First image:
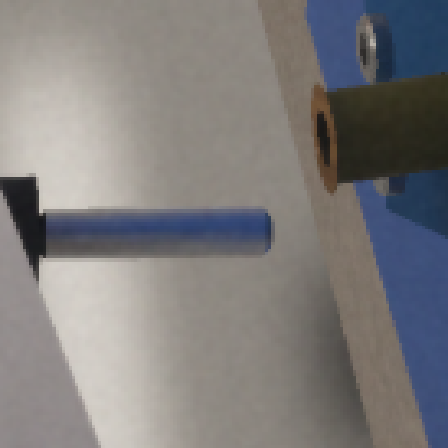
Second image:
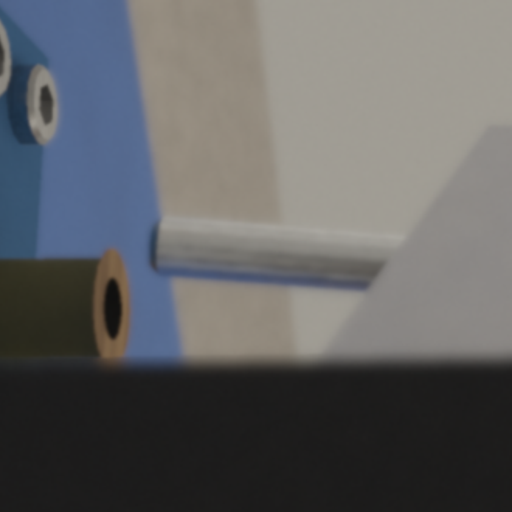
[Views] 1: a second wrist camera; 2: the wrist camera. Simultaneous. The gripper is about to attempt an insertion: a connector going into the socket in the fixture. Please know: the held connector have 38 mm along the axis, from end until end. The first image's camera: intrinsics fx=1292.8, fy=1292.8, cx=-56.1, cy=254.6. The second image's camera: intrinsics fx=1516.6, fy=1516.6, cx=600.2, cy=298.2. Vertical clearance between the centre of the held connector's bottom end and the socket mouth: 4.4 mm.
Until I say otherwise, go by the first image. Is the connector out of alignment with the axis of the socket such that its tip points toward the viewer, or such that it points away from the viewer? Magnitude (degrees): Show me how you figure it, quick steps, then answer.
If it were straight, the connector would be seen about 82° from end-on
It's seen about 77° from end-on
Its rear end leans 82 - 77 = 5° toward the viewer, so its tip points away from the viewer
Final answer: 5° away

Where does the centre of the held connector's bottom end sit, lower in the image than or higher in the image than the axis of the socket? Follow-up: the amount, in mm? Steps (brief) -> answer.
Tip at [269, 231], socket at [324, 138]
Gap along the axis ≈ 4.4 mm
Pushed straight in, it lands at [327, 223]
Its miss has a component of 84.4 px toward the bottom of the picture
Scale that way ≈ 13.18 px/mm
Offset = 84.4 / 13.18 = 6.4 mm
Final answer: 6.4 mm lower

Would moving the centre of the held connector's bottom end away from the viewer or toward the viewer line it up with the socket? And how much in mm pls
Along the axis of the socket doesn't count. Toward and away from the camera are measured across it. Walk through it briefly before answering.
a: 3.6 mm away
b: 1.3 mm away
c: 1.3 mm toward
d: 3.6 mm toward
The first image: tip at [269, 231], socket at [324, 138]
The second image: tip at [152, 245], socket at [112, 308]
Let g be the gap along the axis, d the offset away from the first image's camera, and s the offset downward in the first image
s ≈ 6.4 mm
In the first image it looks 5.0 mm out along the axis: 0.98 g + 0.19 d - 0.01 s = 5.0
In the second image it looks -4.0 mm across the axis (down is positive): -1.0 d - 0.07 s = -4.0
Solving: g = 4.5 mm, d = 3.6 mm
Final answer: d
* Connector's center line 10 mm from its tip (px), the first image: [139, 233]
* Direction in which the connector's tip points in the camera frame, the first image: [1.00, -0.01, -0.02]
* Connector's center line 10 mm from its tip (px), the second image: [310, 257]
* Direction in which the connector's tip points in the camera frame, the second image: [-0.99, -0.08, -0.14]
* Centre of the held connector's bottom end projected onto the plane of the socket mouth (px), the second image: [82, 245]

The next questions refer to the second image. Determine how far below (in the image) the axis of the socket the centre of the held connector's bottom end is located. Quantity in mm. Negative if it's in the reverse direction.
-4.2
